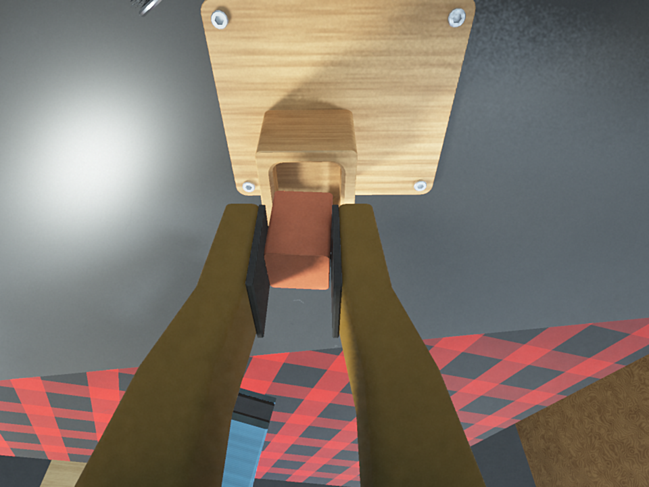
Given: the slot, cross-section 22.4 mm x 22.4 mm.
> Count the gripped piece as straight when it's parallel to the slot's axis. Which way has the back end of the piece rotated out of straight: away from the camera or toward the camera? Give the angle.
Away from the camera, 8°

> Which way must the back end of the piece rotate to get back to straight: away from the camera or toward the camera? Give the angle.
Toward the camera, 8°

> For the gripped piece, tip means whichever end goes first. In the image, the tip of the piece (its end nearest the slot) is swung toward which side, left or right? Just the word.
right

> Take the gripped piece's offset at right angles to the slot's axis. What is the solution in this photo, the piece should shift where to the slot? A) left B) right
B

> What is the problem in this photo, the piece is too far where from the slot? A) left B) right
A

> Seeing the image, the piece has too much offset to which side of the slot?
The left
